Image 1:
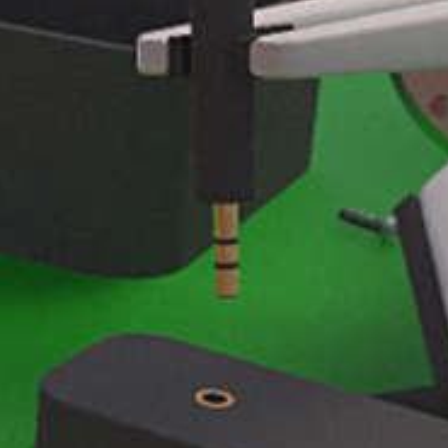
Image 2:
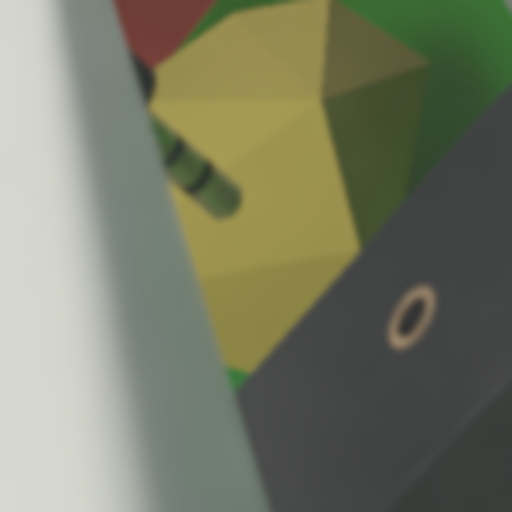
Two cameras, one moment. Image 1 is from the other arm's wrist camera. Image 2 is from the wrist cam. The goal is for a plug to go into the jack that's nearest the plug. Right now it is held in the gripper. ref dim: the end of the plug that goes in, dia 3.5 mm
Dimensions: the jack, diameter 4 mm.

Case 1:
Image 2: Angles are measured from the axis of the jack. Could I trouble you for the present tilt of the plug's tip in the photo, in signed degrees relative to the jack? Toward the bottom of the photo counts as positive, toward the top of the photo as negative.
+7°
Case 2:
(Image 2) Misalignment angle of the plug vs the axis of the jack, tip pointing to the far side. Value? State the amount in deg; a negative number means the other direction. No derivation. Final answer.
10
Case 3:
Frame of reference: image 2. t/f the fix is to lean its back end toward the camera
false
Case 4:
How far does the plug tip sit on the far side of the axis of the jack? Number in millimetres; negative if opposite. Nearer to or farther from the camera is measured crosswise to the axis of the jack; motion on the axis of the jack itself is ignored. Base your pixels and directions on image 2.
3
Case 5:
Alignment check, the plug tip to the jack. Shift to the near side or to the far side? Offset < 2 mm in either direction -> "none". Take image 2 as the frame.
Near side
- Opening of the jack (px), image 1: [214, 398]
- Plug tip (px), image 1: [226, 296]
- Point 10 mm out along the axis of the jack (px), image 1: [220, 336]
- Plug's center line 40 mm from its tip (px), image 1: [222, 11]
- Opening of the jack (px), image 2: [412, 317]
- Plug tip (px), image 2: [231, 206]
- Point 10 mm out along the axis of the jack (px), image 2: [318, 257]
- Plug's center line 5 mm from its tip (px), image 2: [191, 172]
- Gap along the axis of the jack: 18 mm
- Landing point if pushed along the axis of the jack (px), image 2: [395, 311]
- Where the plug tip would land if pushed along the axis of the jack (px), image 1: [215, 407]
